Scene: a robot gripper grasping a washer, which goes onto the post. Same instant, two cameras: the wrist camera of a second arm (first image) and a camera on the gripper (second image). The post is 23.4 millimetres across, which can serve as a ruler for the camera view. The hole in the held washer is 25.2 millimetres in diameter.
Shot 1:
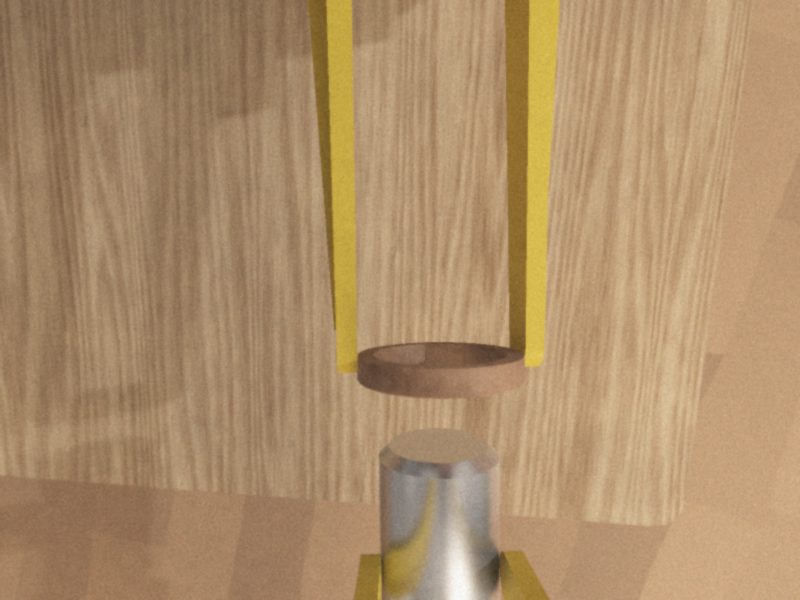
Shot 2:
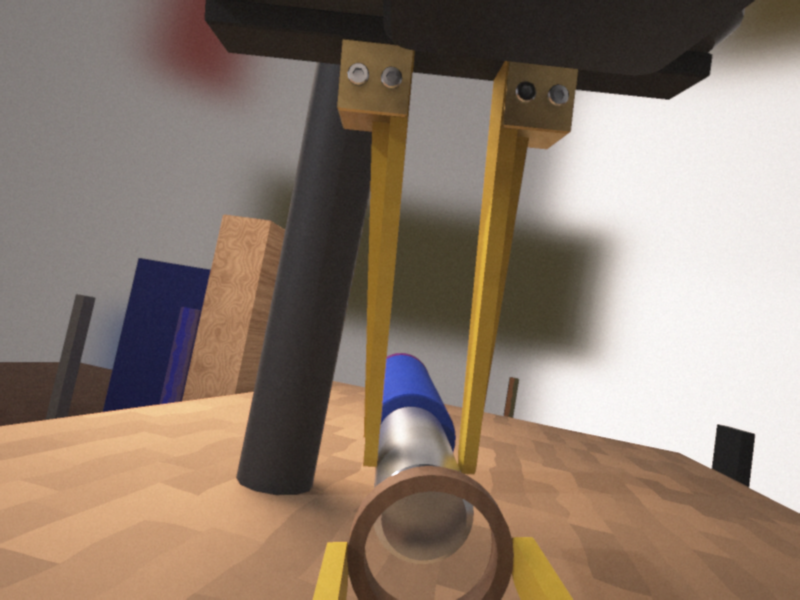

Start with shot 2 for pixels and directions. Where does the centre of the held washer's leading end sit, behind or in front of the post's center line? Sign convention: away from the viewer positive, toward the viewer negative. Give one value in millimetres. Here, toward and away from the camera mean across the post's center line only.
-1
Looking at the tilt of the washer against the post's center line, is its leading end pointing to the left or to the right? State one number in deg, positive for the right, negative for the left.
0
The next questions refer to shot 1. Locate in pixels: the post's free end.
[438, 443]
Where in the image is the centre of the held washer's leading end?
[439, 378]
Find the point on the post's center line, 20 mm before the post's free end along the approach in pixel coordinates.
[437, 341]
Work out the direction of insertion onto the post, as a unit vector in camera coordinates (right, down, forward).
[0.01, 1.00, 0.05]
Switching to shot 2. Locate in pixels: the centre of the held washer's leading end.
[428, 543]
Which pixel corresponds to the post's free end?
[424, 518]
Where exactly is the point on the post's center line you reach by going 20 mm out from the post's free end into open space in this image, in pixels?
[432, 570]
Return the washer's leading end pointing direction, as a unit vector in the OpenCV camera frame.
[-0.03, -0.03, 1.00]
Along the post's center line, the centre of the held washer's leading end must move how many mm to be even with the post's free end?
13 mm
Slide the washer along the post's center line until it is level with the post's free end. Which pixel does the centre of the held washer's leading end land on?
[423, 512]
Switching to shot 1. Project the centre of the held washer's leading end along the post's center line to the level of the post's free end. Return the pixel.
[440, 446]
